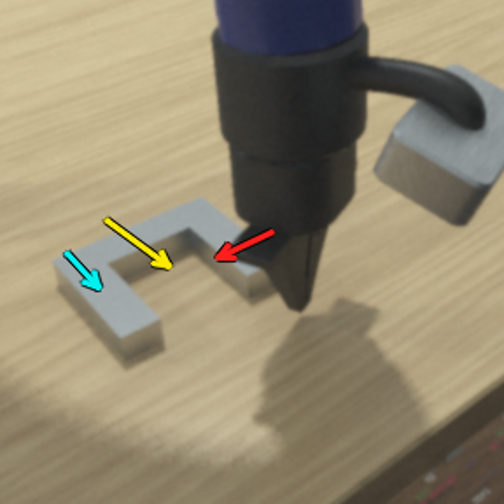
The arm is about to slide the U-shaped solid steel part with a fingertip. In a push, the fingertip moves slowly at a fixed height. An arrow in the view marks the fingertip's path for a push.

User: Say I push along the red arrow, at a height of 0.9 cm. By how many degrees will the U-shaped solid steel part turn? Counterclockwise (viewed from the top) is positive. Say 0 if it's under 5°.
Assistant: -9
